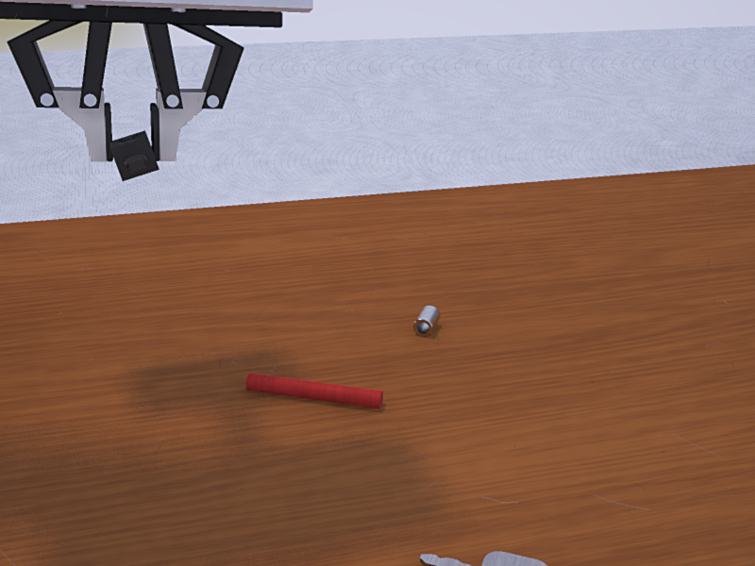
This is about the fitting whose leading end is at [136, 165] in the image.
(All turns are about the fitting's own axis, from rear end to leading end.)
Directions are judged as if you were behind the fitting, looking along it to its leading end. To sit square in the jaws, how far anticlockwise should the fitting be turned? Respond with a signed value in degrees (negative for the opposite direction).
18
